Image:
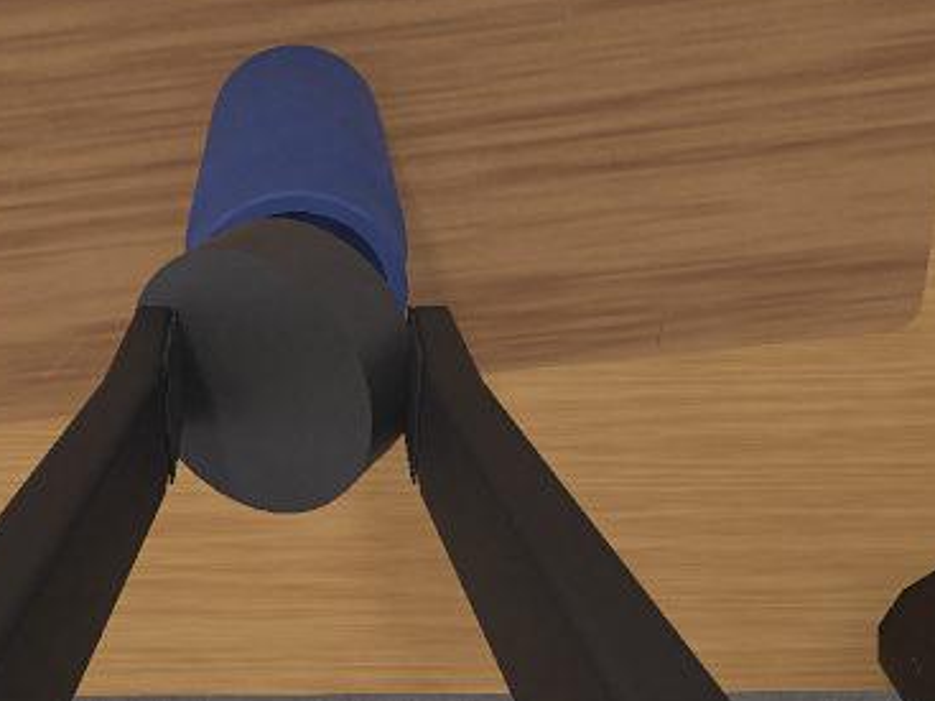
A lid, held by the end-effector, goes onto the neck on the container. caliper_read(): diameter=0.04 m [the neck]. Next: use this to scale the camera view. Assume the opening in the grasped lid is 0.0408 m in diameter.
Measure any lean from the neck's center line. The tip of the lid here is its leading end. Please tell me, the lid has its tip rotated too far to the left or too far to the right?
Too far to the right.

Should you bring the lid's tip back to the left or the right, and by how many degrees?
The left, 32°
